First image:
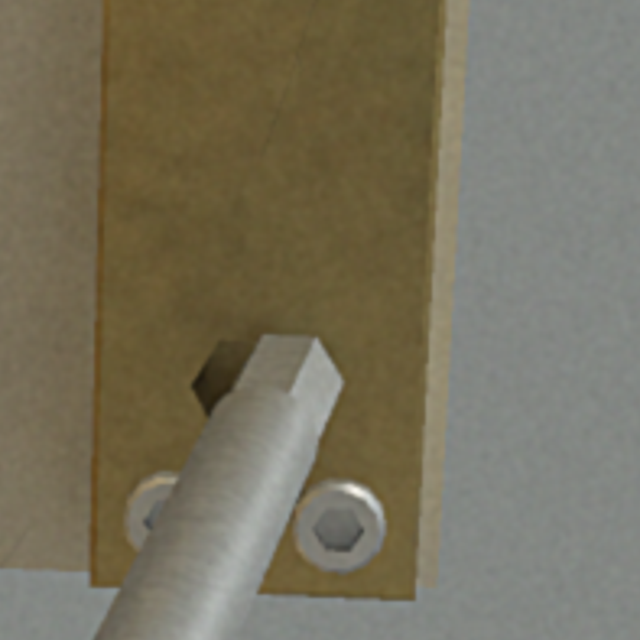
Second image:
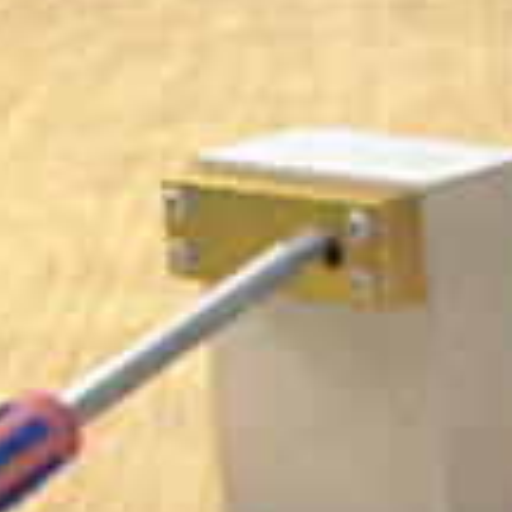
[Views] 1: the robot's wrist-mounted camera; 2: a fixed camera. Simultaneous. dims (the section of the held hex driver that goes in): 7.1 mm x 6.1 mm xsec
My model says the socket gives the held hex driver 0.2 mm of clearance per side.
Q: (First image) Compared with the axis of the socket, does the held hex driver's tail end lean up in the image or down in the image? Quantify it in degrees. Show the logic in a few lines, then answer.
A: Tip at (291, 376)
30 mm back along its center line: (195, 577)
If it were straight, that would be at (287, 489)
The difference has a component of 94.5 px down in the image
At about 17.05 px/mm, that's 94.5 / 17.05 = 5.5 mm
Its tail end leans asin(5.5 / 30) = 11° that way, so its tip points up in the image
Answer: Down, 11°

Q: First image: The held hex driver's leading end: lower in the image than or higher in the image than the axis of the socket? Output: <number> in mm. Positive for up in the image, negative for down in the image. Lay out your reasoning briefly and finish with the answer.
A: Tip at (291, 376), socket at (245, 388)
Gap along the axis ≈ 3.1 mm
Pushed straight in, it lands at (291, 366)
Its miss has a component of 22.3 px up in the image
Scale that way ≈ 14.54 px/mm
Offset = 22.3 / 14.54 = 1.5 mm
Answer: 1.5

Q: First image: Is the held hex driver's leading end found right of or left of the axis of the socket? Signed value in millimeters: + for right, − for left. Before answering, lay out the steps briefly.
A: Tip at (291, 376), socket at (245, 388)
Gap along the axis ≈ 3.1 mm
Pushed straight in, it lands at (291, 366)
Its miss has a component of 45.8 px right
Scale that way ≈ 14.92 px/mm
Offset = 45.8 / 14.92 = 3.1 mm
Answer: 3.1

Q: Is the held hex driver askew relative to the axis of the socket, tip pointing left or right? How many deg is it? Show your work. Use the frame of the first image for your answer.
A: Tip at (291, 376)
30 mm back along its center line: (195, 577)
If it were straight, that would be at (287, 489)
The difference has a component of 90.3 px left
At about 17.72 px/mm, that's 90.3 / 17.72 = 5.1 mm
Its tail end leans asin(5.1 / 30) = 10° that way, so its tip points right
Answer: Right, 10°

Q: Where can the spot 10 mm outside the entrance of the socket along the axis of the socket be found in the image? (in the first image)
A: (242, 421)

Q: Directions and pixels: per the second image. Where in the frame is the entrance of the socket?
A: (331, 254)

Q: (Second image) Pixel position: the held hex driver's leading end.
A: (313, 242)

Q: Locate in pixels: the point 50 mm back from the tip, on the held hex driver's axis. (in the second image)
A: (166, 345)

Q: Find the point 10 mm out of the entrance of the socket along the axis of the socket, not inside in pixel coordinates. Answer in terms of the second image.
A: (295, 265)

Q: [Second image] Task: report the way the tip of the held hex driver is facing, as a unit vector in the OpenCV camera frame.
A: [0.43, -0.38, 0.82]

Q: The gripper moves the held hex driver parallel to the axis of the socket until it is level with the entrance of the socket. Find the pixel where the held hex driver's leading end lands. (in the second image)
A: (324, 239)
